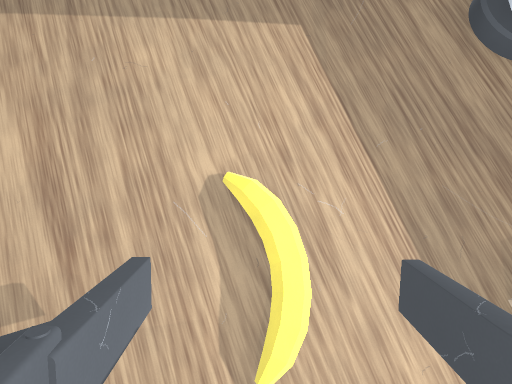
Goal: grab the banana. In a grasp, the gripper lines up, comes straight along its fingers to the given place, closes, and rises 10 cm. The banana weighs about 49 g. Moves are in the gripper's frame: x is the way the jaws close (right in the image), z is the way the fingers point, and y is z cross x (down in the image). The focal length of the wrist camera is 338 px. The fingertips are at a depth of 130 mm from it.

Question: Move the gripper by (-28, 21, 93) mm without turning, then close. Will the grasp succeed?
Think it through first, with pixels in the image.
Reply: Open fingertips: (151, 259) and (296, 261)
Their height above the table: 15 mm
Way in: a finger hits the banana at (299, 284).
Answer: No
